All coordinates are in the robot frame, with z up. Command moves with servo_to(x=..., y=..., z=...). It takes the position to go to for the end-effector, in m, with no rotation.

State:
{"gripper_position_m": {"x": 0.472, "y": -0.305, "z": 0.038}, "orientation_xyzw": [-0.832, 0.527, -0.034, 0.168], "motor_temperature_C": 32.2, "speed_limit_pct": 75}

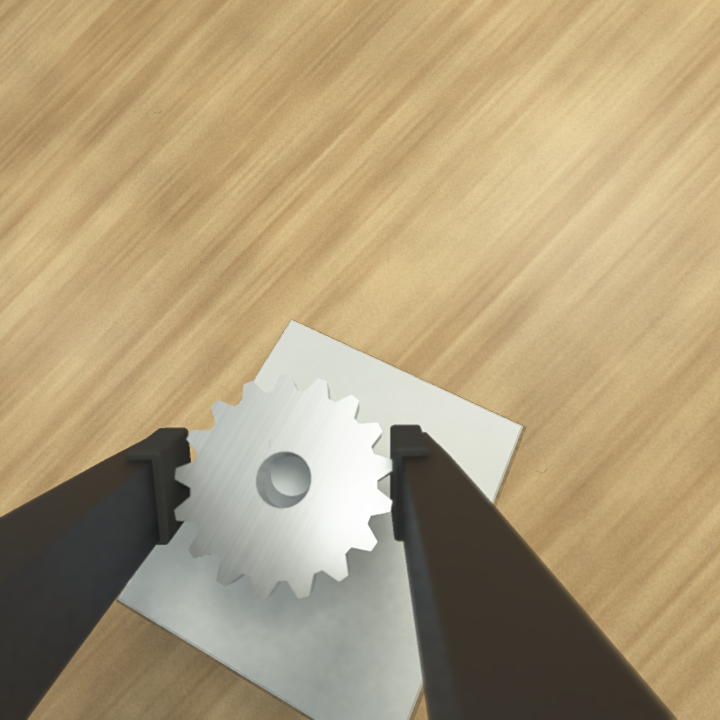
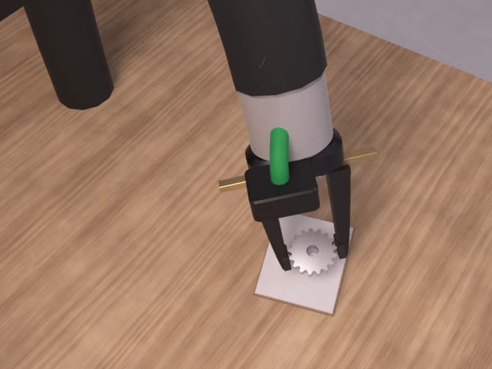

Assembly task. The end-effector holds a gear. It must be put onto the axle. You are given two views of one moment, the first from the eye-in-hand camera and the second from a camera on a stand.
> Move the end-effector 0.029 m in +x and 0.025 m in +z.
servo_to(x=0.501, y=-0.305, z=0.063)
